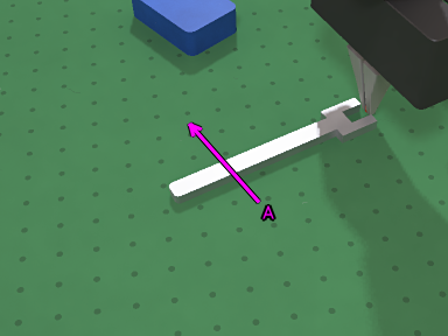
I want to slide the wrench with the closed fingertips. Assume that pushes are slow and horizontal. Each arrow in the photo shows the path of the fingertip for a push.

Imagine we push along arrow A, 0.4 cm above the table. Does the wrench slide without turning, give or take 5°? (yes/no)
no
